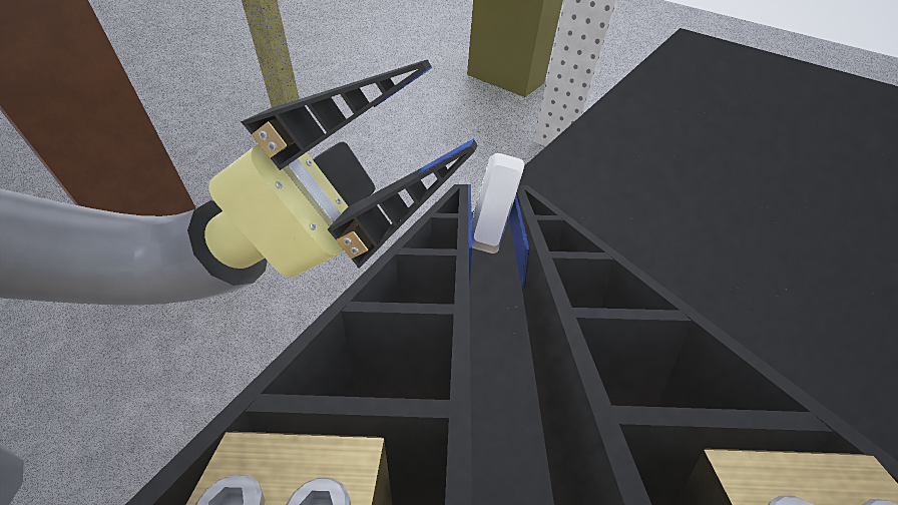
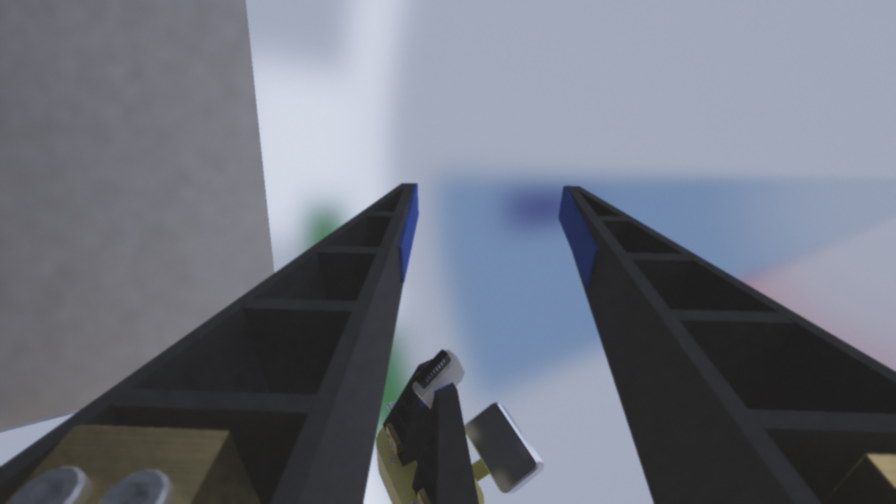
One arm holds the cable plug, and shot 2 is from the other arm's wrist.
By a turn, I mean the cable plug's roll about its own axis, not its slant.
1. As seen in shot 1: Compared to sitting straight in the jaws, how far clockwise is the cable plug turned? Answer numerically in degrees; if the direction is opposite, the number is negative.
+14.3

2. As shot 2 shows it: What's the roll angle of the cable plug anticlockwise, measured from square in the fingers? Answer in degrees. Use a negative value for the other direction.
+14.3

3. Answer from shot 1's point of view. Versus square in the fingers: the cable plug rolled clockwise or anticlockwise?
clockwise

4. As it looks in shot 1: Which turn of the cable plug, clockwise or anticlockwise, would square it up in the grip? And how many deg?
anticlockwise, 14.3°
